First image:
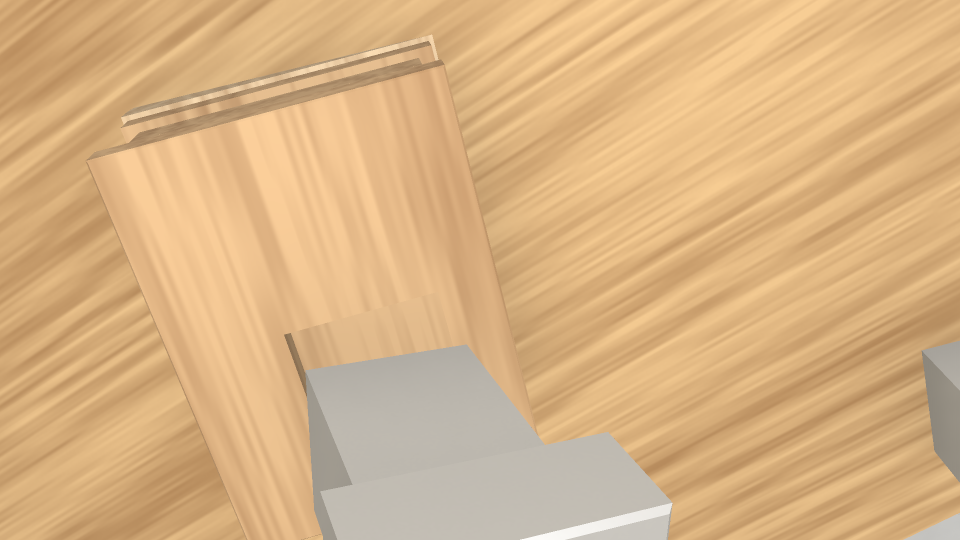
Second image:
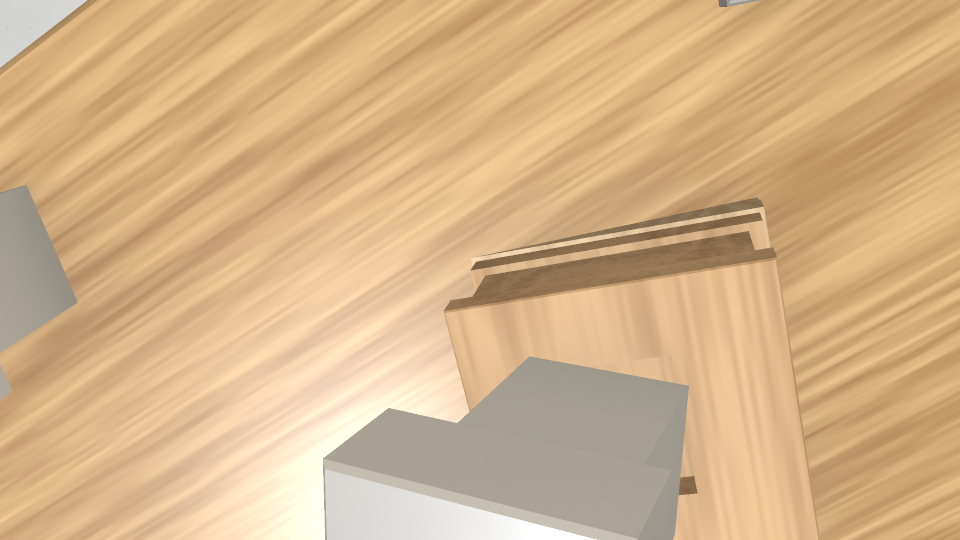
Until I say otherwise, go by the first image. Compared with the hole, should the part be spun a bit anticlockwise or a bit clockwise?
anticlockwise
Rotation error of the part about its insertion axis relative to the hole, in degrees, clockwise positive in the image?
+14.2
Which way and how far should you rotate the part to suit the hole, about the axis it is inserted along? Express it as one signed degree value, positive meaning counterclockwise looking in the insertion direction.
+14.2°
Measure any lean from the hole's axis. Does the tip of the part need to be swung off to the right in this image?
Yes.
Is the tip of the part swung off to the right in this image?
No.
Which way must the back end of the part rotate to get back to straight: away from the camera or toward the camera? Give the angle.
Toward the camera, 2.6°
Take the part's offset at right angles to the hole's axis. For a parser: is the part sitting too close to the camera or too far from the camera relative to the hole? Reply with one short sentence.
It is too far from the camera.
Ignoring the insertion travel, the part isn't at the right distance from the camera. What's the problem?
It's too far from the camera.
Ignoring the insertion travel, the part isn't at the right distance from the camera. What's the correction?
Bring it closer to the camera.
